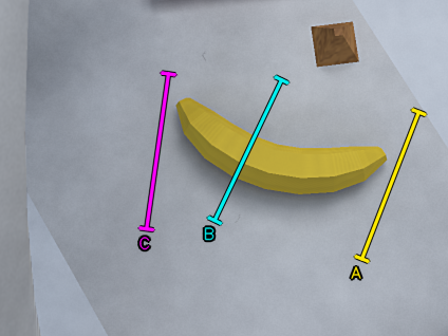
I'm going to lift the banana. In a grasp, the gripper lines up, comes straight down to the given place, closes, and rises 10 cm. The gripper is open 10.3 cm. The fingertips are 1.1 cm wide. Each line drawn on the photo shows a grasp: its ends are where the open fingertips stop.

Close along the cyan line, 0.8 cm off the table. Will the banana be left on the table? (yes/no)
no
